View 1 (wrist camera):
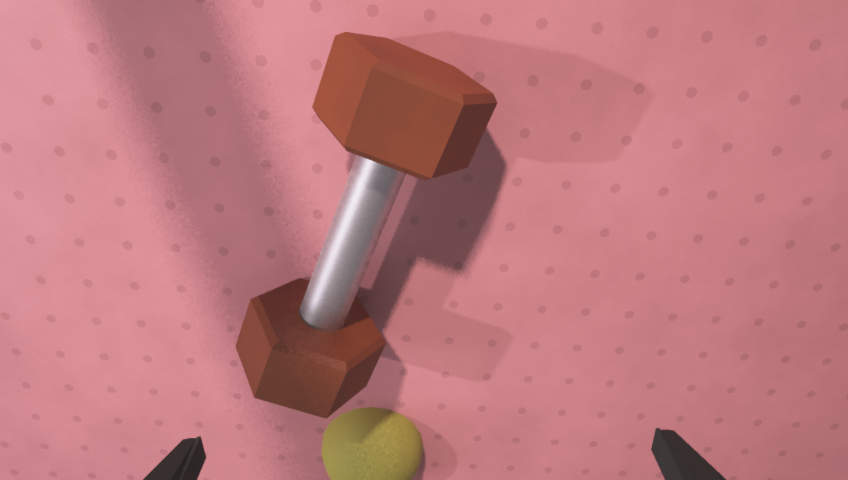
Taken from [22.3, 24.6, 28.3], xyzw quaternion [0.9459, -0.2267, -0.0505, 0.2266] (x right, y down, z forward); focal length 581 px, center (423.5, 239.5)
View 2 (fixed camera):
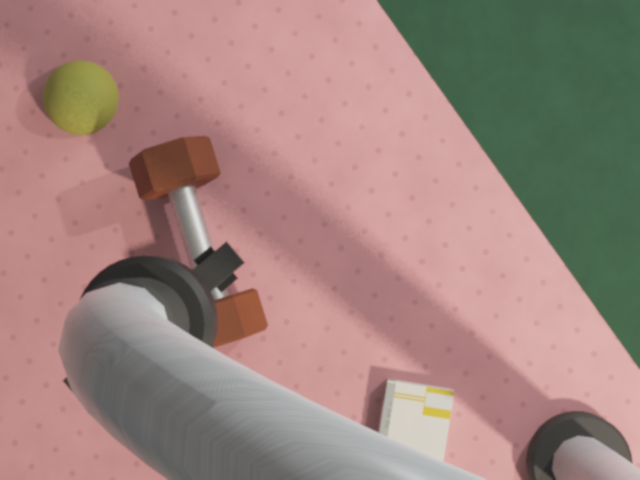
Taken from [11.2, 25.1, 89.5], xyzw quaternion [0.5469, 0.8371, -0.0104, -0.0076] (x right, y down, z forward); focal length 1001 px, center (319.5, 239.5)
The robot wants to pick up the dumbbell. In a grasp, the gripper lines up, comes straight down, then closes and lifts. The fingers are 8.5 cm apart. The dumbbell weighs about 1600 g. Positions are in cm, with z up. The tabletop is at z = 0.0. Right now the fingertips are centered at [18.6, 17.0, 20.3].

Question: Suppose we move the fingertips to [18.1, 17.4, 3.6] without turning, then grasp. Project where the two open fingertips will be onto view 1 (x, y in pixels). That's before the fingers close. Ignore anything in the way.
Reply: [313, 155] and [504, 152]

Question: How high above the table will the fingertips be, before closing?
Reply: 3.6 cm

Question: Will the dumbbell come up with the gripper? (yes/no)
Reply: no

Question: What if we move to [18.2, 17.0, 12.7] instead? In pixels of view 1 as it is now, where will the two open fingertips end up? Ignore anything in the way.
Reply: [274, 261] and [551, 256]

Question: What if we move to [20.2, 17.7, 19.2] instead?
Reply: [264, 354] and [699, 347]

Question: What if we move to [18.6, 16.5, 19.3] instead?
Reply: [234, 427] and [643, 420]
